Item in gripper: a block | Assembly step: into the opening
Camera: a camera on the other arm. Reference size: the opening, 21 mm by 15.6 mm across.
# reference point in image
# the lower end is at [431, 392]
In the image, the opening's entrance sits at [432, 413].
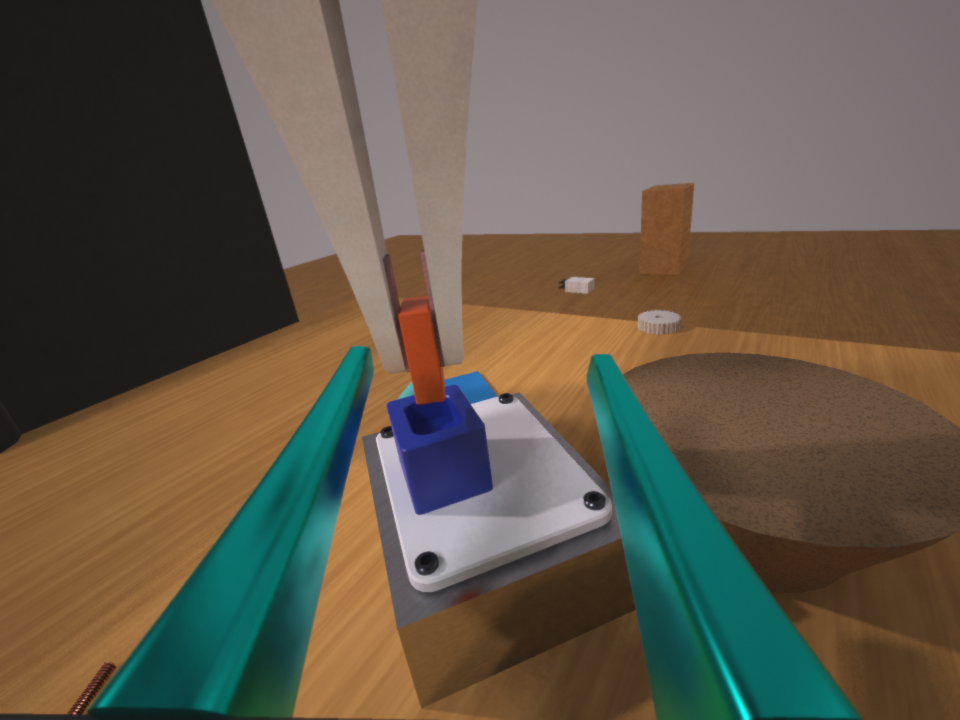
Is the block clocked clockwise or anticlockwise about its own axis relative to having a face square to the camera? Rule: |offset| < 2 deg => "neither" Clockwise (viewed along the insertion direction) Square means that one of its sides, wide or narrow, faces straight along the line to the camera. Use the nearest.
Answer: clockwise
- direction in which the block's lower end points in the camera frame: [0.12, 0.90, 0.41]
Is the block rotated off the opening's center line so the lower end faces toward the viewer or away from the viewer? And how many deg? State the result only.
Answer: 0 deg
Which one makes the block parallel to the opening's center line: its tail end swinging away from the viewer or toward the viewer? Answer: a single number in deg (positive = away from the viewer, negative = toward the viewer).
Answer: 0
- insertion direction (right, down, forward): [0.12, 0.90, 0.41]
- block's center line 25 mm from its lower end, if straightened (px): [417, 316]
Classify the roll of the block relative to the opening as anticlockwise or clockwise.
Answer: clockwise
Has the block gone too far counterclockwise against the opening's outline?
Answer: No
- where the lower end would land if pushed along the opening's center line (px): [436, 418]
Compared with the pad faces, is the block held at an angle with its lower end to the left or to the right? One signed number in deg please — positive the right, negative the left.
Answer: 0
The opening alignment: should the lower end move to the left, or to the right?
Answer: left
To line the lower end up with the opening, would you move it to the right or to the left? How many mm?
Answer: left, 0.9 mm
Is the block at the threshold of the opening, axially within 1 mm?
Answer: no
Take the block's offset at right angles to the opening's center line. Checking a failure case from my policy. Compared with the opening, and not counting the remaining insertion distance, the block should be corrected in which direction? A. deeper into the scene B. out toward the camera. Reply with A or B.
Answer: A
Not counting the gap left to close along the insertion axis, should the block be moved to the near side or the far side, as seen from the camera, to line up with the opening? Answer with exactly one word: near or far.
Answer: far
